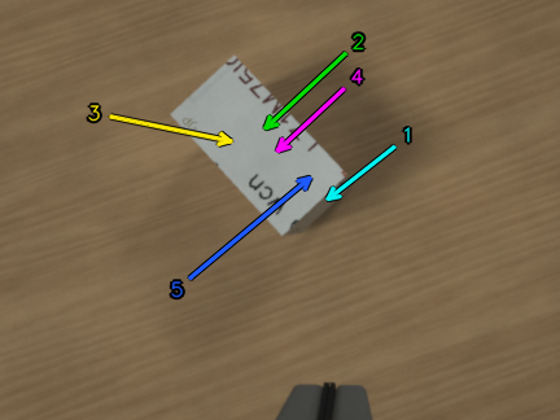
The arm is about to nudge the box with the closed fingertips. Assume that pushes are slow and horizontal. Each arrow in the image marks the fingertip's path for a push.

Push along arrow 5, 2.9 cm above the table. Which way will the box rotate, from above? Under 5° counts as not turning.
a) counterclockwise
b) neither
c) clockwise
a

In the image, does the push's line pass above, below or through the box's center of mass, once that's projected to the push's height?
Below it

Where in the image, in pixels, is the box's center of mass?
[270, 152]

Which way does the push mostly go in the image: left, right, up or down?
right

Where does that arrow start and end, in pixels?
From [190, 277] to [309, 178]
